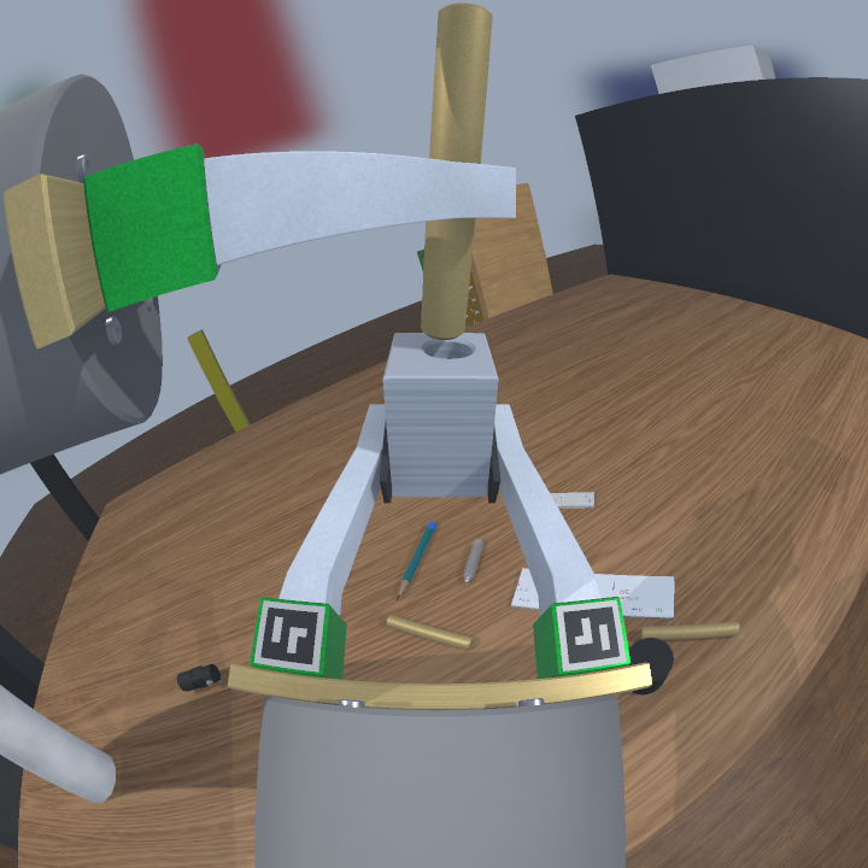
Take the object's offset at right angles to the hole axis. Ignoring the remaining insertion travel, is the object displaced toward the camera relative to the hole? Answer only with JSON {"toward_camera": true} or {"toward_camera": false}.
{"toward_camera": false}
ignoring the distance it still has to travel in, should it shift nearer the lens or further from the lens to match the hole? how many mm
nearer the lens, 3.2 mm
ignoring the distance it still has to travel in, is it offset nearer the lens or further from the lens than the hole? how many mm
further from the lens, 3.2 mm
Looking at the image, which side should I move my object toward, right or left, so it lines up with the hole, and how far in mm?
Right, 1.8 mm
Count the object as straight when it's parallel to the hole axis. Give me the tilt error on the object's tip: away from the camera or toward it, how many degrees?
Away from the camera, 5.2°
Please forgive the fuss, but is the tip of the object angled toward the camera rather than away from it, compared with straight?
No
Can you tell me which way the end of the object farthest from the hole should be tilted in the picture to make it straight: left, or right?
Left
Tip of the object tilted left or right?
Left
